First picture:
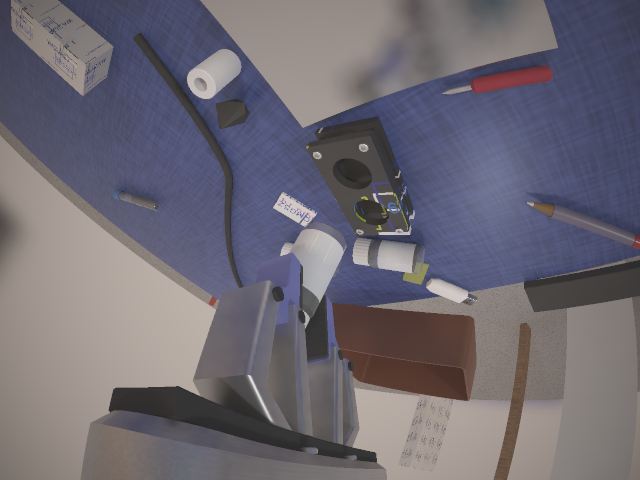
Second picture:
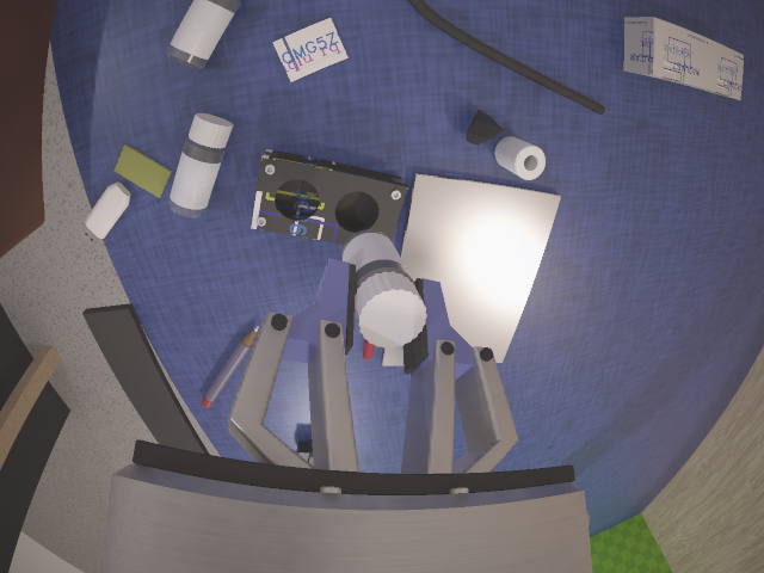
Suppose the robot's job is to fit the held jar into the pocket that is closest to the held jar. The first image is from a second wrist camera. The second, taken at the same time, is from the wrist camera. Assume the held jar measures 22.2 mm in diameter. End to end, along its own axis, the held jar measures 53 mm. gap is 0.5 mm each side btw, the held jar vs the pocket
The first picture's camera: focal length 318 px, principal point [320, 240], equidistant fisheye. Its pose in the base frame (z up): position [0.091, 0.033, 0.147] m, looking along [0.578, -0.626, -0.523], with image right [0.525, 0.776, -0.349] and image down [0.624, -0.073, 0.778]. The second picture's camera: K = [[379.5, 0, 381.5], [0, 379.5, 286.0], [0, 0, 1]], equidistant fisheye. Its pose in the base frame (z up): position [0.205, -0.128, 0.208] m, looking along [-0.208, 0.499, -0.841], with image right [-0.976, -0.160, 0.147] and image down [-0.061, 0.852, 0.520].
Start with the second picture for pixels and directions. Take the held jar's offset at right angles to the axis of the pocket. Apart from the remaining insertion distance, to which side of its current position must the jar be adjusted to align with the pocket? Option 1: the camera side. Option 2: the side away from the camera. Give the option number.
1
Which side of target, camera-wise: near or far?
Far.
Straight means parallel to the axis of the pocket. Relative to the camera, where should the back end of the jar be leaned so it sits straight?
Away from the camera
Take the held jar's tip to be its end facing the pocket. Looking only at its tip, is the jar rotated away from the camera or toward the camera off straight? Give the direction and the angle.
Away from the camera, 3°
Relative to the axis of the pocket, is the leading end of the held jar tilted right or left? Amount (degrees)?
3 deg left
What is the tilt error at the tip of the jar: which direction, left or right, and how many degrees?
Left, 3°
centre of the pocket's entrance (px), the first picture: [352, 174]
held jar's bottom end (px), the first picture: [326, 234]
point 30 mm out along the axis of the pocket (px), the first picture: [335, 213]
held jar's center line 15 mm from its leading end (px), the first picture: [313, 259]
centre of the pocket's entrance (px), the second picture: [357, 212]
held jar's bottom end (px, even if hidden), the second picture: [367, 252]
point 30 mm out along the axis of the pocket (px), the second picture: [362, 235]
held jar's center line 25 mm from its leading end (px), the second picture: [377, 278]
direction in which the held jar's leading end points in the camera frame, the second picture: [-0.18, -0.46, 0.87]
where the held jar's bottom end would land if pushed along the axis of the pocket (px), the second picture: [357, 215]
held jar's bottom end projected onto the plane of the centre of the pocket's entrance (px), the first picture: [353, 173]
